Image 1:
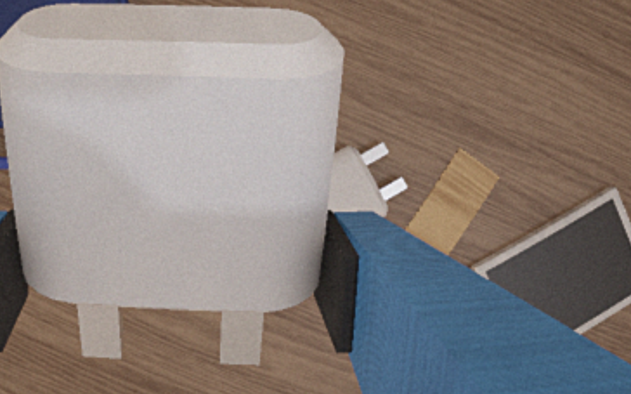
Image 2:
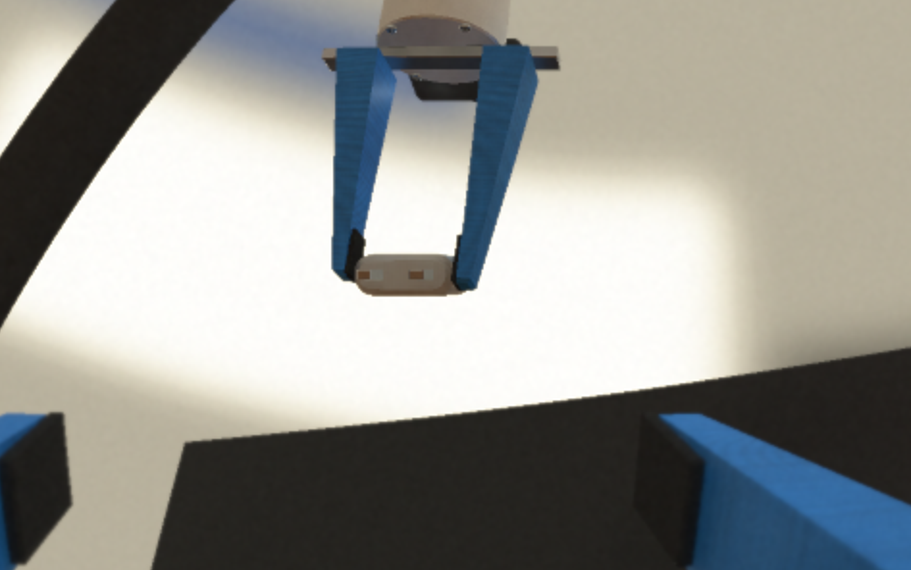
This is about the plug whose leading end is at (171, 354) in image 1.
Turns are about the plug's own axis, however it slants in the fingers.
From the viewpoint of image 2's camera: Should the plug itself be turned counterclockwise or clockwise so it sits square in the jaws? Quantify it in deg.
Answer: 4 degrees clockwise
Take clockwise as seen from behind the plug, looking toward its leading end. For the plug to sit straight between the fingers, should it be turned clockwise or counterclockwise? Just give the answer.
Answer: Counterclockwise
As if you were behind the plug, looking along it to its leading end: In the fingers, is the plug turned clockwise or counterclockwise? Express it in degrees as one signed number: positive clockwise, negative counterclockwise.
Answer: 4
